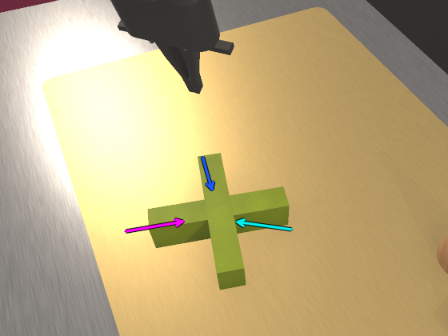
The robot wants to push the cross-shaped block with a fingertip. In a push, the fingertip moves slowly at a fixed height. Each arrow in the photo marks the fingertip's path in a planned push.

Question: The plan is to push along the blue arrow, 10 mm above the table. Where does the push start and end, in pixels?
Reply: From [202, 157] to [211, 189]

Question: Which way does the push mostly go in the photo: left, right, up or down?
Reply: down

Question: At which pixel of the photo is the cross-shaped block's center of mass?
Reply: [220, 217]

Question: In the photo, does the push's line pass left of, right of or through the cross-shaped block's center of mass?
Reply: Through it

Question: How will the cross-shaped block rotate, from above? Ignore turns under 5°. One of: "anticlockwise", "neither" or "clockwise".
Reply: neither
